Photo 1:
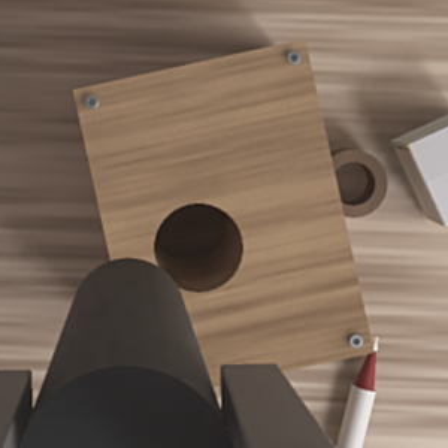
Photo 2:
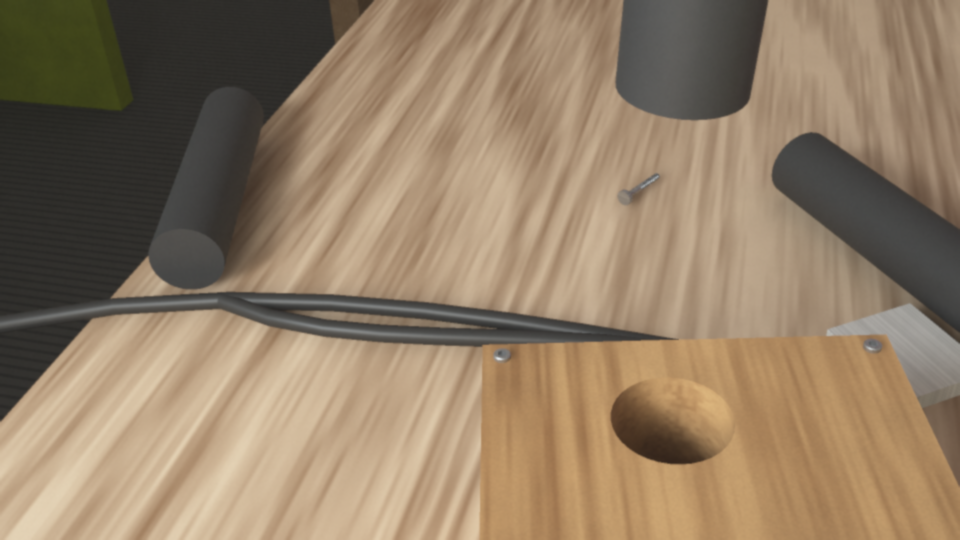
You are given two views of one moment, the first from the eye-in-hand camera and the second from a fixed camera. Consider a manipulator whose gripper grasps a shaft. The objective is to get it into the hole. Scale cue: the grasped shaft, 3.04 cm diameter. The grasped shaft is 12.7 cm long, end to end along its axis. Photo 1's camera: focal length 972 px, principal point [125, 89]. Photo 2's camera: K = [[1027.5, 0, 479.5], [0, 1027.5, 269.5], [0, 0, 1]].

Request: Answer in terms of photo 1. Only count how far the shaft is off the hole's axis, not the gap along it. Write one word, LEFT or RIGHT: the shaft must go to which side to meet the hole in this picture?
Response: RIGHT
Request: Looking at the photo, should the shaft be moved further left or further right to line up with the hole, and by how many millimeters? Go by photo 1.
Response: Further right, 24.0 mm
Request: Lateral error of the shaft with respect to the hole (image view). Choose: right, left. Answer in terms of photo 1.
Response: Left
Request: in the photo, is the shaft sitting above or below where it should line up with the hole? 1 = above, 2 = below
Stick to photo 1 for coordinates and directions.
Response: 2
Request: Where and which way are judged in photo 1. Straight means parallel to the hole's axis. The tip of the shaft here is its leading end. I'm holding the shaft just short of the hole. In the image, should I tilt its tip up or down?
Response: Up
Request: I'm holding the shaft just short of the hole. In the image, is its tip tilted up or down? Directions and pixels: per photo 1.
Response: Down
